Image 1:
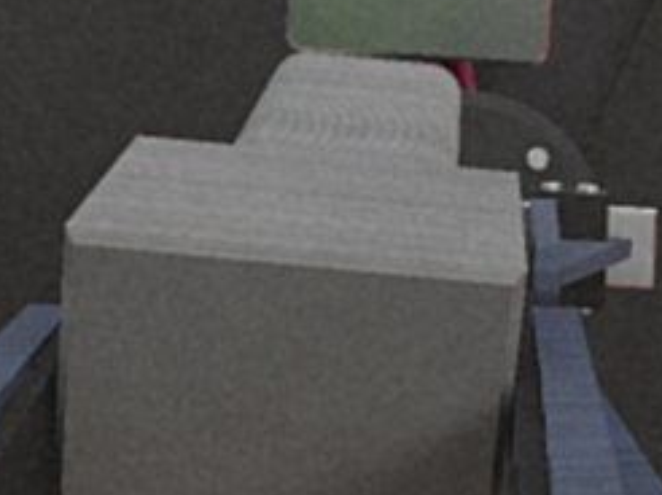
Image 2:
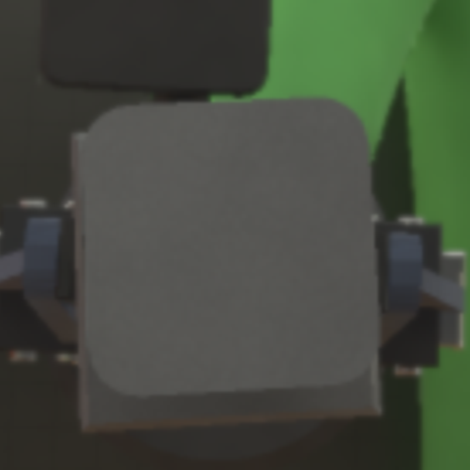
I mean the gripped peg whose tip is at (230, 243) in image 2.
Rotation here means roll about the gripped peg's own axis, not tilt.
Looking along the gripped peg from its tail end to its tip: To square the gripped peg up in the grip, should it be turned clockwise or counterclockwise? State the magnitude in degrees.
5° counterclockwise
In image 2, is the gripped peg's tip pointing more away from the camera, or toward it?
Toward
